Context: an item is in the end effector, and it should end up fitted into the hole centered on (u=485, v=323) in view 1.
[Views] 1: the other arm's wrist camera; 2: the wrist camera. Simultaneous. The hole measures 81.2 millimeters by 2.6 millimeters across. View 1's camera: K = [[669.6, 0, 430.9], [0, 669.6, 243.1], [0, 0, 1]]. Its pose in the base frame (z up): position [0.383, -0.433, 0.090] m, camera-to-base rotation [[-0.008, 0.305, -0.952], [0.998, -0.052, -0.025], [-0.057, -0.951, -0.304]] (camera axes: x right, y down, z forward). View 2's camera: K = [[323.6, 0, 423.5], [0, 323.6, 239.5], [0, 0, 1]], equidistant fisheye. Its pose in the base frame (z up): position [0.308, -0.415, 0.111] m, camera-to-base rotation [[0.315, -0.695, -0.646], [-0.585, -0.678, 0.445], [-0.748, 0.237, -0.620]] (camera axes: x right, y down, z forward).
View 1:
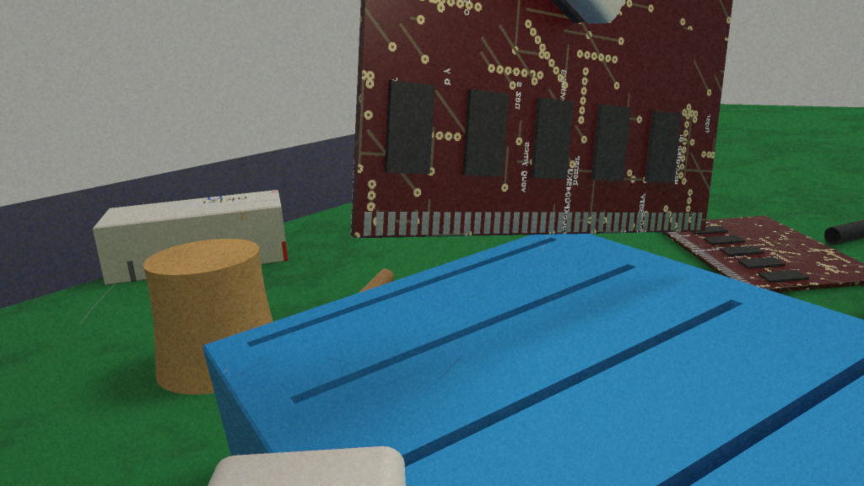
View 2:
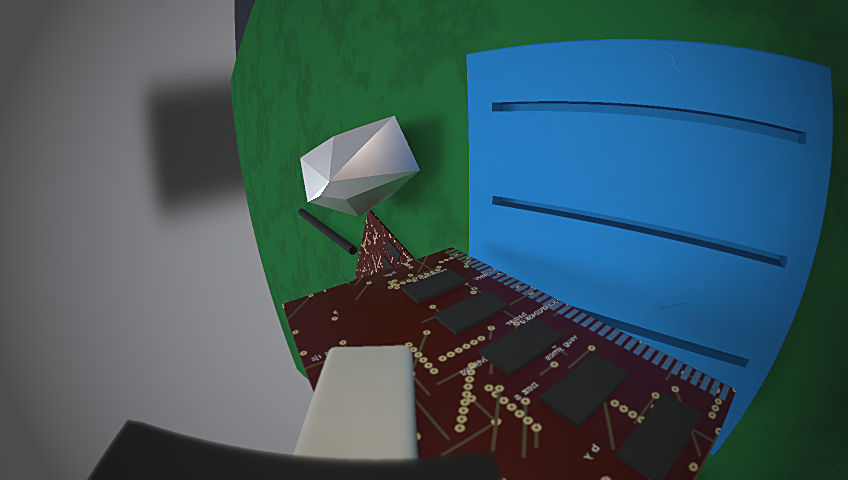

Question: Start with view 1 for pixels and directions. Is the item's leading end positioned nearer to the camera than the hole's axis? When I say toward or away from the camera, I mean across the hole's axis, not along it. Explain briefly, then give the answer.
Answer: View 1: leading end at (556,233), hole at (485,323)
View 2: leading end at (562,304), hole at (612,323)
Let g be the gap along the axis, d the offset away from view 1's camera, and s the offset to the right in view 1
s ≈ 14.6 mm
In view 1 it looks 14.9 mm out along the axis: 0.89 g + 0.45 d - 0.03 s = 14.9
In view 2 it looks 1.5 mm out along the axis: 0.51 g + 0.78 d - 0.36 s = 1.5
Solving: g = 19.2 mm, d = -3.9 mm
Answer: yes
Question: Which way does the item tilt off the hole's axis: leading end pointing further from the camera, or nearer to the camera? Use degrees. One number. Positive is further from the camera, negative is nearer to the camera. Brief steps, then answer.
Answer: If it were straight, the item would be seen about 70° from end-on
It's seen about 83° from end-on
Its rear end leans 83 - 70 = 13° further from the camera, so its leading end points nearer to the camera
Answer: -13
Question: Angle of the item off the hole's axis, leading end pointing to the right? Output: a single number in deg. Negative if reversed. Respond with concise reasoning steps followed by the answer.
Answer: Leading end at (556,233)
30 mm back along its center line: (571,63)
If it were straight, that would be at (546,63)
The difference has a component of 28.4 px to the right
At about 6.0 px/mm, that's 28.4 / 6.0 = 4.7 mm
Its rear end leans asin(4.7 / 30) = 9° that way, so its leading end points to the left
Answer: -9
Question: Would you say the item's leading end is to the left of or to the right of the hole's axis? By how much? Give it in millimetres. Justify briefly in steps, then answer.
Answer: Leading end at (556,233), hole at (485,323)
Gap along the axis ≈ 19.1 mm
Pushed straight in, it lands at (562,328)
Its miss has a component of 76.0 px to the right
Scale that way ≈ 5.19 px/mm
Offset = 76.0 / 5.19 = 14.6 mm
Answer: 14.6 mm right
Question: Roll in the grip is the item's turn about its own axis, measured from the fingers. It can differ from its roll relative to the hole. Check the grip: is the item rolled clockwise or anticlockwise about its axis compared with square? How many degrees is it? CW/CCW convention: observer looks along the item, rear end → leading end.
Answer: 1 degree clockwise
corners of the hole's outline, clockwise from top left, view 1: (294,395), (625,265), (634,268), (300,401)
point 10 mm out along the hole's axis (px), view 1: (481,277)
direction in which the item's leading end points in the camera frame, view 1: [-0.06, 0.99, 0.14]
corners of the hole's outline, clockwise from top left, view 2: (491,280), (746,358), (742,366), (491,287)
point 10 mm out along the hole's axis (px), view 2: (602,342)
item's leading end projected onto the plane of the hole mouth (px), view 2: (588,274)
